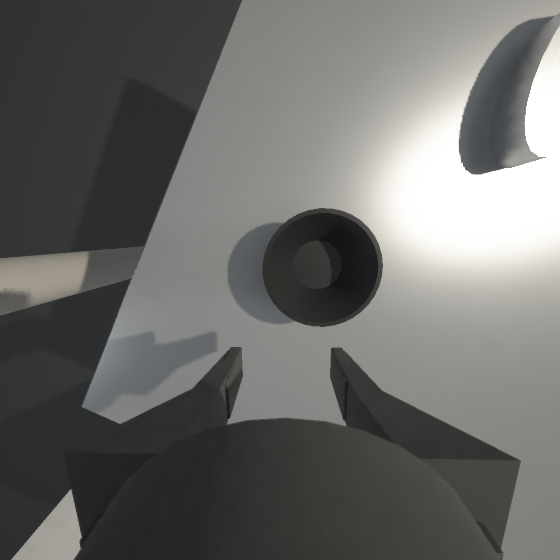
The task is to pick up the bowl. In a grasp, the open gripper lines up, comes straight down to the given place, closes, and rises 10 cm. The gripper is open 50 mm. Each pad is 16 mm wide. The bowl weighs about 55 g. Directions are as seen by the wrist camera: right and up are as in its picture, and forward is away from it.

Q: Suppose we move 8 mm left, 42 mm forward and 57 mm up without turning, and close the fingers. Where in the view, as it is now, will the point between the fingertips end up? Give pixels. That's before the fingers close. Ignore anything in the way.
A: (273, 266)

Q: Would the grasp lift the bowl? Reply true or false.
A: false
